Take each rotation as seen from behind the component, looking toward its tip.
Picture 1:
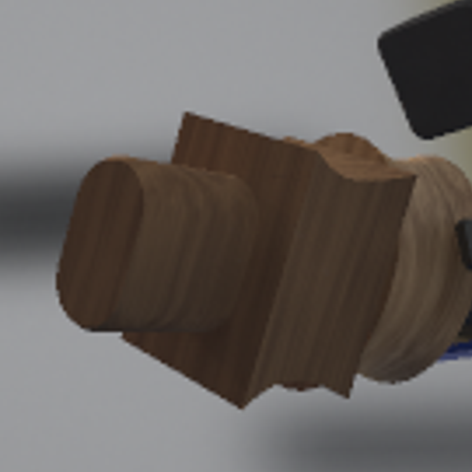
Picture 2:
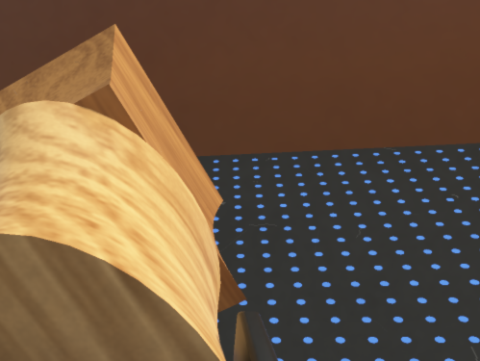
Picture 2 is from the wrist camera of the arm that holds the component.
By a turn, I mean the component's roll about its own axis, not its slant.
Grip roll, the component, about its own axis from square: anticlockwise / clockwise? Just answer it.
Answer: Anticlockwise

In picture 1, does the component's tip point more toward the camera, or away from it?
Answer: Toward

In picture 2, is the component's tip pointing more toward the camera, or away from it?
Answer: Away

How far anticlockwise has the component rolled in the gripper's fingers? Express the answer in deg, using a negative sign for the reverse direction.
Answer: 31
